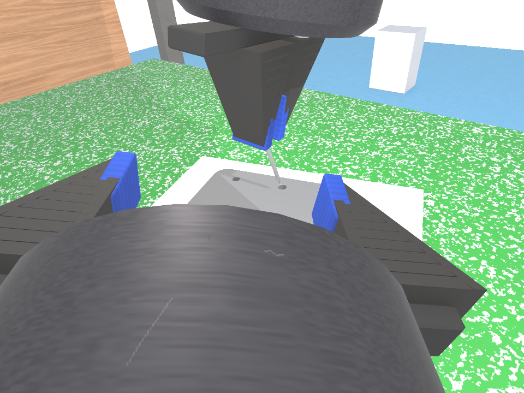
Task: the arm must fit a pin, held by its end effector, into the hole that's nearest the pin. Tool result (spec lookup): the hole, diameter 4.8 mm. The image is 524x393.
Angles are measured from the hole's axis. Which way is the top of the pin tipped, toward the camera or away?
toward

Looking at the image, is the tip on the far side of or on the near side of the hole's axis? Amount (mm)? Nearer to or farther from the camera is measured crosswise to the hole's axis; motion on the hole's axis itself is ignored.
6.5 mm to the near side

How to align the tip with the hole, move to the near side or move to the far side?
far side

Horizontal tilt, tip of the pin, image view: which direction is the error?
Right
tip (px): [279, 183]
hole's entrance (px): [282, 186]
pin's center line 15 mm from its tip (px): [272, 163]
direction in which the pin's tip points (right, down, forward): [0.28, 0.67, 0.69]
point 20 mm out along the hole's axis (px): [281, 156]
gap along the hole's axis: 6.8 mm
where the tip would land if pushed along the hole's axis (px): [280, 193]
